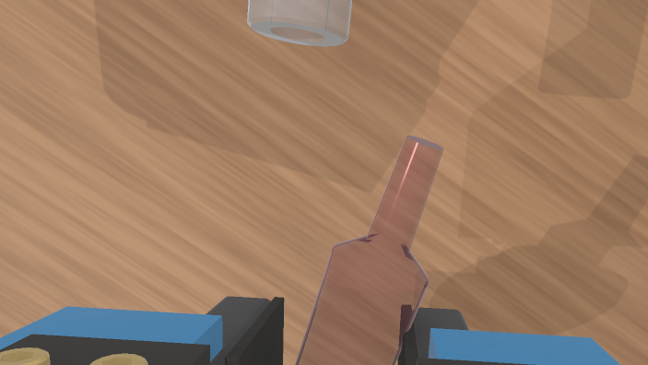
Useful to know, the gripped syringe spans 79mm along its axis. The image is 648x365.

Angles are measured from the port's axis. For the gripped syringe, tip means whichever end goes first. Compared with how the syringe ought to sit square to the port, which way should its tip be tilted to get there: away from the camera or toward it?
Away from the camera
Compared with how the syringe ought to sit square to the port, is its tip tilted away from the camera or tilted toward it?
Toward it
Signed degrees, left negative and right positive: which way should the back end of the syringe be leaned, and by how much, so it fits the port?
+10.9°
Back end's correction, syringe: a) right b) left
a
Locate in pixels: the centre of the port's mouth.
(298,34)
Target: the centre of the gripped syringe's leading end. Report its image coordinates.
(425,142)
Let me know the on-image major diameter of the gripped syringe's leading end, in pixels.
39
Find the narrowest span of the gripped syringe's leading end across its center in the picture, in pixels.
6
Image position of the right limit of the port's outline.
(325,38)
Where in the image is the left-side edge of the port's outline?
(270,31)
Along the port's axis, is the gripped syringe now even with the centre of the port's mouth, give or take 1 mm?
No
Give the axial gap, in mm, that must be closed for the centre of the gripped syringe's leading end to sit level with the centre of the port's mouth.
10 mm
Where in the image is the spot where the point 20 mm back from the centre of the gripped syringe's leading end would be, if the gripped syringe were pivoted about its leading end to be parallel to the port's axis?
(403,302)
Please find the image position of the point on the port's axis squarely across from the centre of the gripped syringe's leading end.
(289,125)
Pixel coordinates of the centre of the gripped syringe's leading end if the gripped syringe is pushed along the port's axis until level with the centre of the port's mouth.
(437,53)
